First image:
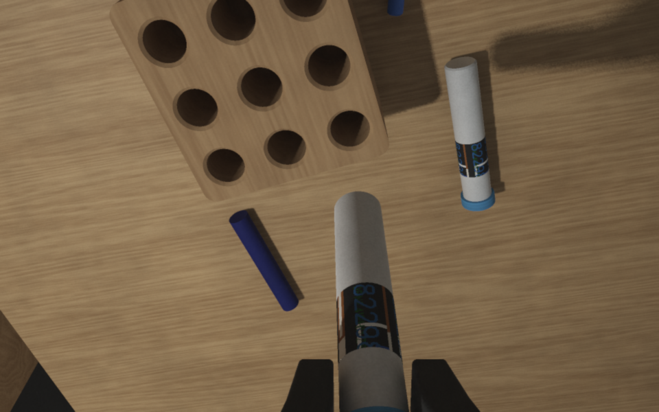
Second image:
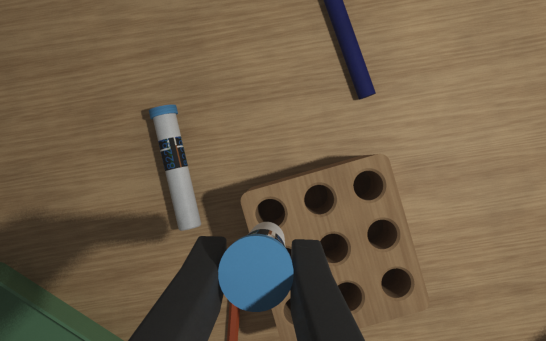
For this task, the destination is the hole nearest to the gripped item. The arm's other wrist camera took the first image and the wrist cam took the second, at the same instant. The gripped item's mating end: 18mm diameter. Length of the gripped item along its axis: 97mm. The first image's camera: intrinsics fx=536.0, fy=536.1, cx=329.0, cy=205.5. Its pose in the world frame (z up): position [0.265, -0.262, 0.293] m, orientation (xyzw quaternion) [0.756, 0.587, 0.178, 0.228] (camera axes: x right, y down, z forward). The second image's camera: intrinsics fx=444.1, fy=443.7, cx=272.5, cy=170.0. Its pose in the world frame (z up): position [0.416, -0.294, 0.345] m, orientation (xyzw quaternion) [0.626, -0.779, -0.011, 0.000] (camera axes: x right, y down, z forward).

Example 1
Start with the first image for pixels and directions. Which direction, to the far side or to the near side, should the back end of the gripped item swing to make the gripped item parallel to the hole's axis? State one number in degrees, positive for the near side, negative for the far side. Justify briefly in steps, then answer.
If it were straight, the gripped item would be seen about 34° from end-on
It's seen about 38° from end-on
Its back end leans 38 - 34 = 4° to the far side, so its leading end points to the near side
So: 4

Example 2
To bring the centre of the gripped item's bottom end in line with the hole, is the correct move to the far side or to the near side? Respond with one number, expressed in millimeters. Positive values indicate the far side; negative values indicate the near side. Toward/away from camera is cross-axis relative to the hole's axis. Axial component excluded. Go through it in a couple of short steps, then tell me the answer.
Leading end at (357, 208), hole at (350, 130)
Gap along the axis ≈ 77.4 mm
Pushed straight in, it lands at (350, 123)
Its miss has a component of 7.2 px to the near side
Scale that way ≈ 1.8 px/mm
Offset = 7.2 / 1.8 = 4.0 mm
So: 4.0
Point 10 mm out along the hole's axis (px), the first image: (350, 139)
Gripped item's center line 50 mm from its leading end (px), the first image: (365, 307)
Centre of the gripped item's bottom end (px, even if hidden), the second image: (266, 239)
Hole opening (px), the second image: (270, 213)
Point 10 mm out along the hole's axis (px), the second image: (269, 215)
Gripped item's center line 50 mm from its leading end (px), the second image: (262, 252)
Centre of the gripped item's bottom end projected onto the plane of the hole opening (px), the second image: (269, 219)

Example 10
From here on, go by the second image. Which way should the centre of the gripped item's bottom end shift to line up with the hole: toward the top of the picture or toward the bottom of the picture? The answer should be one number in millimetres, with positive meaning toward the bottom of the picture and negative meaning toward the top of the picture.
-4.0
